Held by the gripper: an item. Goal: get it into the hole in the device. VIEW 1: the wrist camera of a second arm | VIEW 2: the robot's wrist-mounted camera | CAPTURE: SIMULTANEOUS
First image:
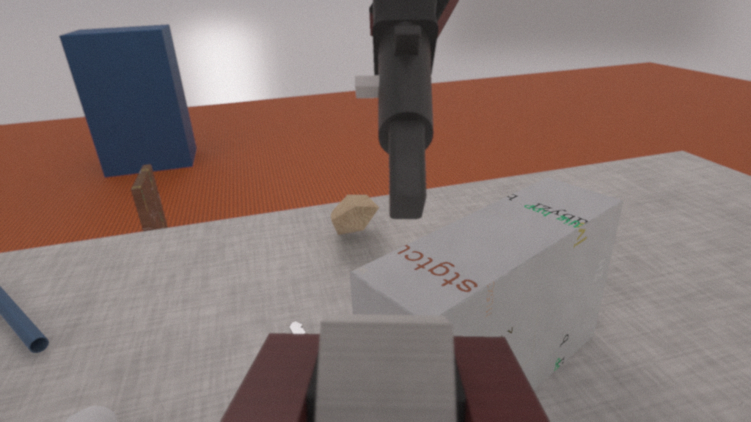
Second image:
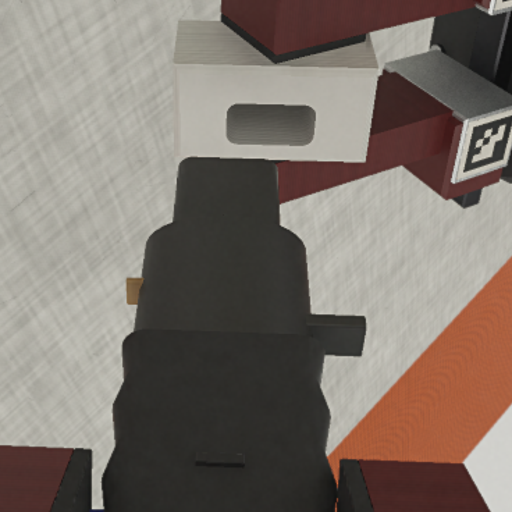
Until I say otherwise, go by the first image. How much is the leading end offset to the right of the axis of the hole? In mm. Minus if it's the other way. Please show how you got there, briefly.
Leading end at (406, 209), hole at (378, 324)
Gap along the axis ≈ 26.7 mm
Pushed straight in, it lands at (407, 328)
Its miss has a component of 28.9 px to the right
Scale that way ≈ 4.92 px/mm
Offset = 28.9 / 4.92 = 5.9 mm
=> 5.9

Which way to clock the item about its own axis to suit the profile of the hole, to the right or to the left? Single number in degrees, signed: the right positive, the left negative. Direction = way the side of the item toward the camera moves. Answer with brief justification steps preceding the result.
Across its leading end, its midline runs from (390, 209) to (423, 209)
Matched to the hole, that would run from (390, 209) to (423, 209)
So it's rolled about 0°
=> 0

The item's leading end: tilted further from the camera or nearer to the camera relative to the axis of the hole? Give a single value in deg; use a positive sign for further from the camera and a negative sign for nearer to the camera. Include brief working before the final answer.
Leading end at (406, 209)
50 mm back along its center line: (403, 31)
If it were straight, that would be at (406, 30)
The difference has a component of 1.1 px further from the camera
At about 2.59 px/mm, that's 1.1 / 2.59 = 0.4 mm
Its rear end leans asin(0.4 / 50) = 0° that way
=> 0

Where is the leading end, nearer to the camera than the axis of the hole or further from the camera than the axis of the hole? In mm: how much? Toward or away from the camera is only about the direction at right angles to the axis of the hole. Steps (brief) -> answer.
The first image: leading end at (406, 209), hole at (378, 324)
The second image: leading end at (227, 177), hole at (270, 125)
Let g be the gap along the axis, d the offset away from the first image's camera, and s the offset to the right in the first image
s ≈ 5.9 mm
In the first image it looks 25.9 mm out along the axis: 1.0 g - 0.09 d = 25.9
In the second image it looks -7.4 mm across the axis (right is positive): -0.99 d + 0.13 s = -7.4
Solving: g = 26.6 mm, d = 8.2 mm
=> further, 8.2 mm

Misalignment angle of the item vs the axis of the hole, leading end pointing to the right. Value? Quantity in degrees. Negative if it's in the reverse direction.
1
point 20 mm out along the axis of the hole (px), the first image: (380, 226)
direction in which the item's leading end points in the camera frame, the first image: [0.00, 0.94, -0.33]
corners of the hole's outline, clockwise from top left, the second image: (226, 103), (317, 105), (312, 146), (225, 144)
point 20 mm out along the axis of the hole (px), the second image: (274, 185)
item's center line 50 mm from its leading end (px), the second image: (220, 423)
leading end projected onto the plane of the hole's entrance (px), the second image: (228, 96)

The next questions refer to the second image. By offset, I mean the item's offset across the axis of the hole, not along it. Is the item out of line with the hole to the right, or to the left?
left
